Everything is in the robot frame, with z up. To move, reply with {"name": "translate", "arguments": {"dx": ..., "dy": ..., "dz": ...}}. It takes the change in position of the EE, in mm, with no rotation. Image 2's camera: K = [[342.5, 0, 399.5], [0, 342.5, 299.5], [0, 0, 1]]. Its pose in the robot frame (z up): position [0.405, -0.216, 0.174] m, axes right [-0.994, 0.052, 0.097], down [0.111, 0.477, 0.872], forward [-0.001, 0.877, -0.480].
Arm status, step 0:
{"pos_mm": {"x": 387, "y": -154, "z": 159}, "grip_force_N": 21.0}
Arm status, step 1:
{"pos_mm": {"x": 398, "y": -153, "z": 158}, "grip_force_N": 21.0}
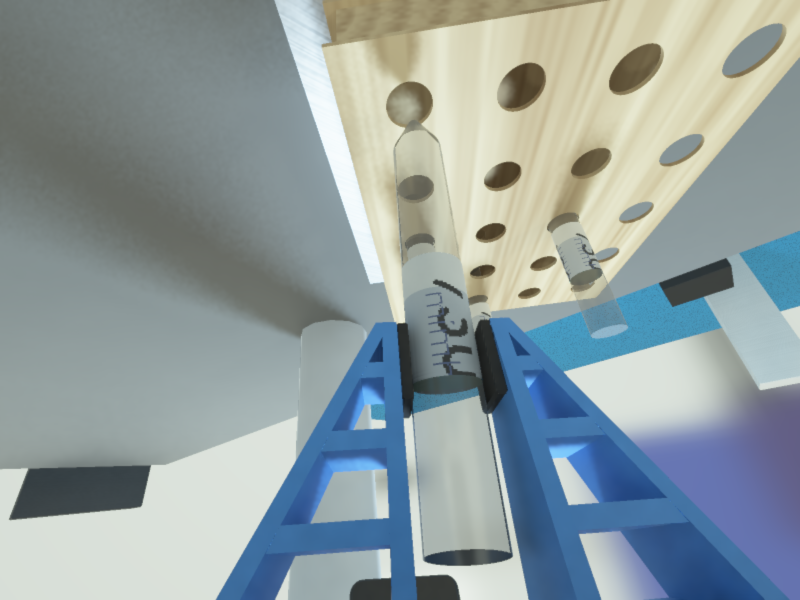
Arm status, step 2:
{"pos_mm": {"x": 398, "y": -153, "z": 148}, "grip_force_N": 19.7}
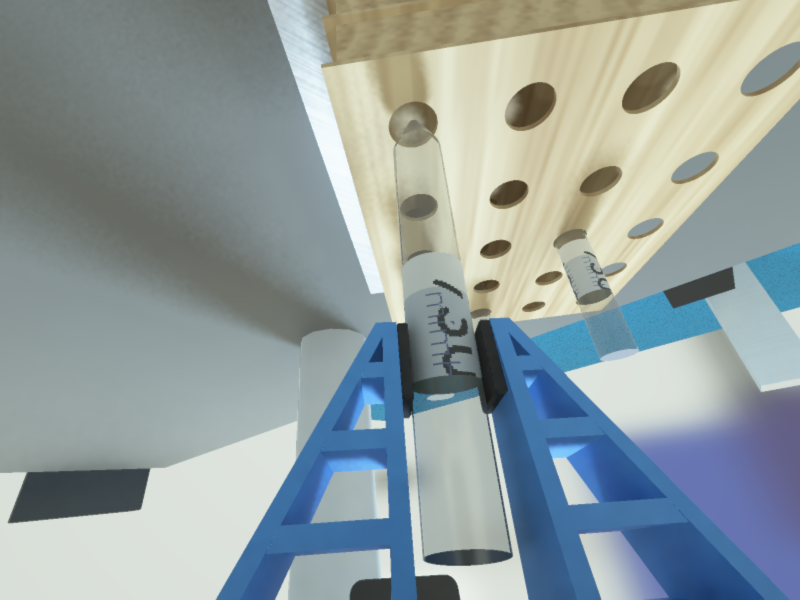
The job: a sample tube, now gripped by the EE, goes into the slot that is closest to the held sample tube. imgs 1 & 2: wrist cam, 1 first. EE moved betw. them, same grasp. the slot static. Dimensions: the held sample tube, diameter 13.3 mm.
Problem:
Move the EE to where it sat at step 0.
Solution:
{"name": "translate", "arguments": {"dx": -11, "dy": -1, "dz": 11}}
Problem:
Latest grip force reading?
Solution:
19.7 N
